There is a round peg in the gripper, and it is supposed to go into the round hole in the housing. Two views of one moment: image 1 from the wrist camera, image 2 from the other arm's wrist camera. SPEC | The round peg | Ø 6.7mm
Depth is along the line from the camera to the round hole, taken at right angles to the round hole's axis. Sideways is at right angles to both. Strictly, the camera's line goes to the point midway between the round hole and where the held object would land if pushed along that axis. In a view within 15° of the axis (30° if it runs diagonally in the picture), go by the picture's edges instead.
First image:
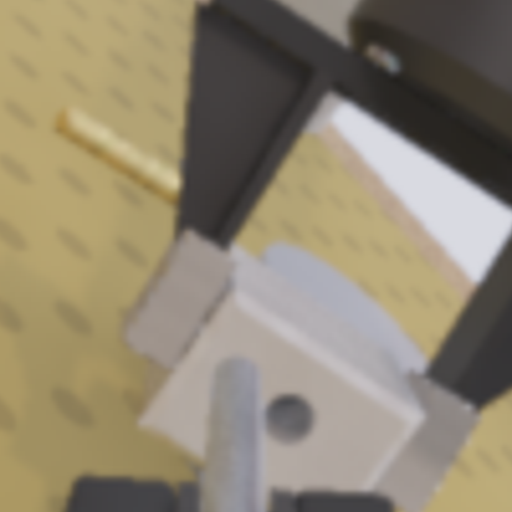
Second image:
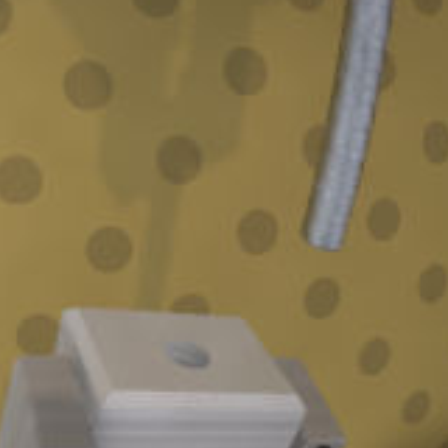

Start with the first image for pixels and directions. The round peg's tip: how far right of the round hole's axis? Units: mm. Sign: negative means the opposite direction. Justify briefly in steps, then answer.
Tip at (236, 378), round hole at (288, 419)
Gap along the axis ≈ 22.9 mm
Pushed straight in, it lands at (234, 340)
Its miss has a component of 53.6 px left
Scale that way ≈ 6.67 px/mm
Offset = 53.6 / 6.67 = 8.0 mm
Final answer: -8.0
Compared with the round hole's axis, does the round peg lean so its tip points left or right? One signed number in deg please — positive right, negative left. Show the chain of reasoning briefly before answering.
Tip at (236, 378)
30 mm back along its center line: (234, 452)
If it were straight, that would be at (240, 443)
The difference has a component of 6.4 px left
At about 8.74 px/mm, that's 6.4 / 8.74 = 0.7 mm
Its back end leans asin(0.7 / 30) = 1° that way, so its tip points right
Final answer: 1
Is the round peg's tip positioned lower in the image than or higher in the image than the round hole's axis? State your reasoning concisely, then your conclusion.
Tip at (236, 378), round hole at (288, 419)
Gap along the axis ≈ 22.9 mm
Pushed straight in, it lands at (234, 340)
Its miss has a component of 79.9 px up in the image
Scale that way ≈ 6.46 px/mm
Offset = 79.9 / 6.46 = 12.4 mm
Final answer: higher
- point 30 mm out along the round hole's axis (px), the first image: (299, 481)
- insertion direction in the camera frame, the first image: [-0.06, -0.23, 0.97]
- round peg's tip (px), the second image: (319, 244)
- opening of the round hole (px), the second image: (186, 353)
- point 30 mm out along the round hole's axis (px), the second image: (237, 170)
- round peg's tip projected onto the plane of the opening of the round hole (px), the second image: (271, 376)
